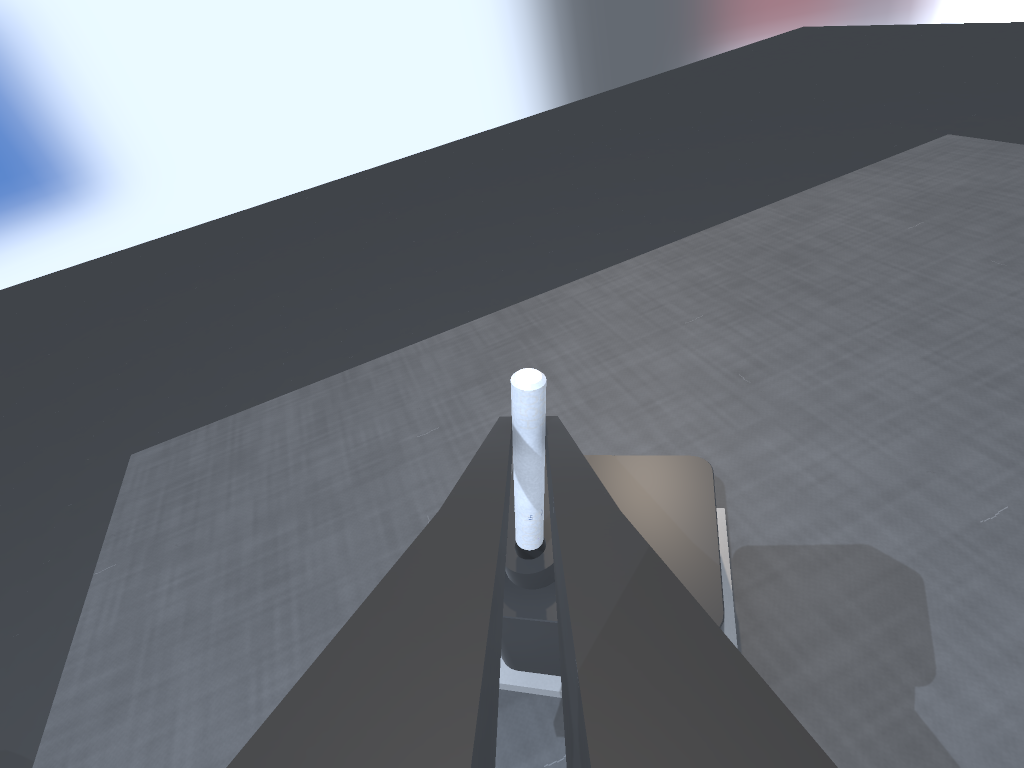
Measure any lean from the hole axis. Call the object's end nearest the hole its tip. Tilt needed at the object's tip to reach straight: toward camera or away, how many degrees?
Toward, 3°
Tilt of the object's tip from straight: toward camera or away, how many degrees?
Away, 3°
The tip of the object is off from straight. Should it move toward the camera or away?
toward
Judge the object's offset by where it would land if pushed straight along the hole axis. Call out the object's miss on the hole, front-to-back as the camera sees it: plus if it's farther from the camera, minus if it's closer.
-1 mm
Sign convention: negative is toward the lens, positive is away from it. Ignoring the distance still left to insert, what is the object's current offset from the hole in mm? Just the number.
-1
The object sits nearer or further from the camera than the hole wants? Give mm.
Nearer, 1 mm.
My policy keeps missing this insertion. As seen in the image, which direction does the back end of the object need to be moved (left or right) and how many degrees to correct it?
Left, 11 degrees
